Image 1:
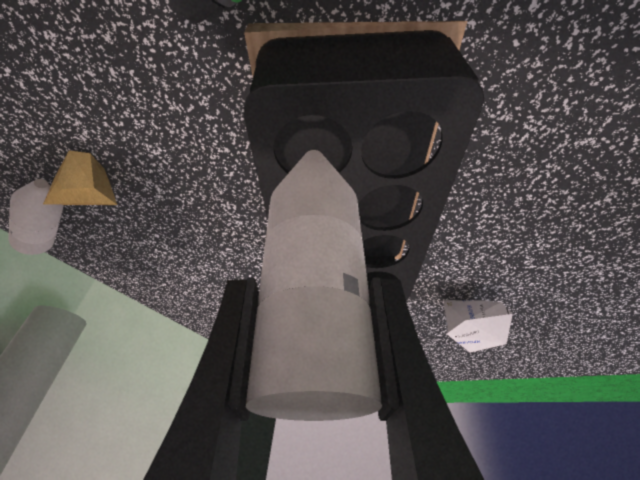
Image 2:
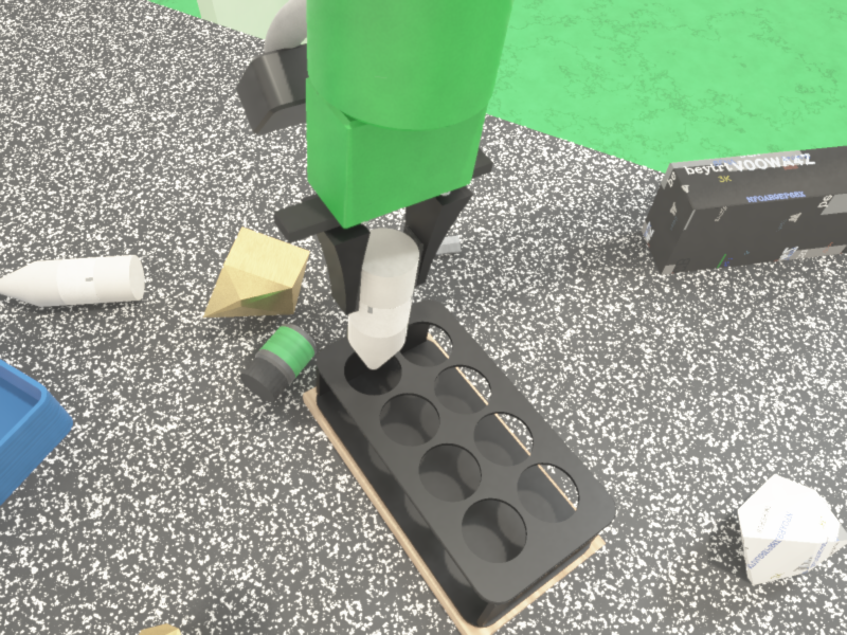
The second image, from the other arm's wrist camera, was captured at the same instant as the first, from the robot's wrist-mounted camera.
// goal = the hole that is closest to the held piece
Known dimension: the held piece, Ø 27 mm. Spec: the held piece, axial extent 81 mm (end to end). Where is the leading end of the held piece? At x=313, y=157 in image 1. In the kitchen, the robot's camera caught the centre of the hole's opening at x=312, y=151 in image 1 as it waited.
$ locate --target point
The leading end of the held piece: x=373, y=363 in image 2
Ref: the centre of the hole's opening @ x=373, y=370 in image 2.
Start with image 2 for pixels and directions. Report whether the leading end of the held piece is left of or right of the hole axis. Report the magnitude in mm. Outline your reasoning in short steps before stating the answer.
Leading end at x=373, y=363, hole at x=373, y=370
Gap along the axis ≈ 4.9 mm
Pushed straight in, it lands at x=372, y=369
Its miss has a component of 0.4 px left
Scale that way ≈ 2.01 px/mm
Offset = 0.4 / 2.01 = 0.2 mm
So: left, 0.2 mm
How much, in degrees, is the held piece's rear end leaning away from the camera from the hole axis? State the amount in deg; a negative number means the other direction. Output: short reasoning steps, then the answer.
If it were straight, the held piece would be seen about 34° from end-on
It's seen about 34° from end-on
Its rear end leans 34 - 34 = 0°
So: 0
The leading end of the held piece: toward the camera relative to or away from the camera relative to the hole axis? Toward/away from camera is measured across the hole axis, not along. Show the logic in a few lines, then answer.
Image 2: leading end at x=373, y=363, hole at x=373, y=370
Image 1: leading end at x=313, y=157, hole at x=312, y=151
Let g be the gap along the axis, d the offset away from image 2's camera, and s the offset to the right in image 2
s ≈ -0.2 mm
In image 2 it looks 3.4 mm out along the axis: 0.55 g + 0.83 d = 3.4
In image 1 it looks 2.2 mm out along the axis: 0.59 g - 0.66 d + 0.47 s = 2.2
Solving: g = 4.9 mm, d = 0.9 mm
So: away
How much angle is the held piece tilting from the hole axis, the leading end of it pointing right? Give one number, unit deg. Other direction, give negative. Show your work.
Leading end at x=373, y=363
50 mm back along its center line: x=380, y=299
If it were straight, that would be at x=380, y=299
The difference has a component of 0.2 px right
At about 2.29 px/mm, that's 0.2 / 2.29 = 0.1 mm
Its rear end leans asin(0.1 / 50) = 0° that way
So: 0
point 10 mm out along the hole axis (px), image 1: x=312, y=168
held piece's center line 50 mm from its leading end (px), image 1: x=313, y=277
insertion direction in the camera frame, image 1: [0.00, -0.78, 0.63]
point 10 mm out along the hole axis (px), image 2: x=374, y=359
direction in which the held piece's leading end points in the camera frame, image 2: [-0.12, 0.61, 0.78]
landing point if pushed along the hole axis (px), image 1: x=313, y=149
